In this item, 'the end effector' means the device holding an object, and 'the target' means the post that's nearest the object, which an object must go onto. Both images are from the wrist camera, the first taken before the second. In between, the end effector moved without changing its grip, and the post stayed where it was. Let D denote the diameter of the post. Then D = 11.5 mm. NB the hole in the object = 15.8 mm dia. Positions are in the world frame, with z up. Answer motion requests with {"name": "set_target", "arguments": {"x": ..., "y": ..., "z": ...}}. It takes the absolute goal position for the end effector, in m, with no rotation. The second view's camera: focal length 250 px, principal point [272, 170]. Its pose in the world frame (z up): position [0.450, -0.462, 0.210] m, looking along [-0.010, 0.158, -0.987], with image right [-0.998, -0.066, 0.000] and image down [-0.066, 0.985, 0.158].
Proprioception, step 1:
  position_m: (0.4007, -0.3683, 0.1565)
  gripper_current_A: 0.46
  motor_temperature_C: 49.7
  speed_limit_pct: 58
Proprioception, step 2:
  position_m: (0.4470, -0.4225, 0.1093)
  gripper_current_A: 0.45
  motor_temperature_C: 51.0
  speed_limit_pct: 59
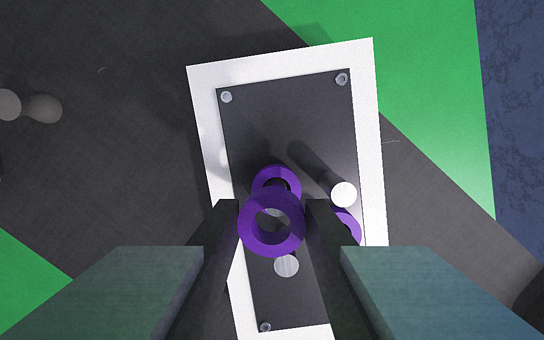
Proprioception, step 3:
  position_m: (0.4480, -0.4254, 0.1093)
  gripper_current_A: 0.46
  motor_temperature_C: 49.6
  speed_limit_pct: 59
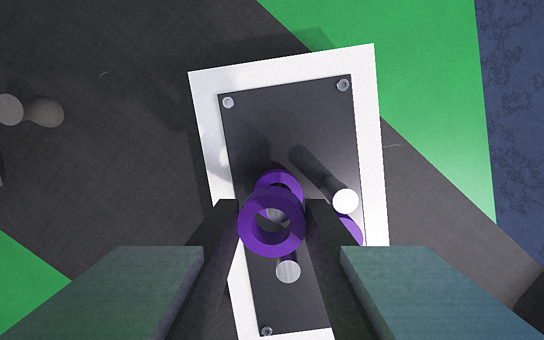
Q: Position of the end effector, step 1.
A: (0.4007, -0.3683, 0.1565)
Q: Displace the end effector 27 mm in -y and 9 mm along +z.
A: {"name": "set_target", "arguments": {"x": 0.4480, "y": -0.4524, "z": 0.1183}}
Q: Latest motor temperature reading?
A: 49.6 C
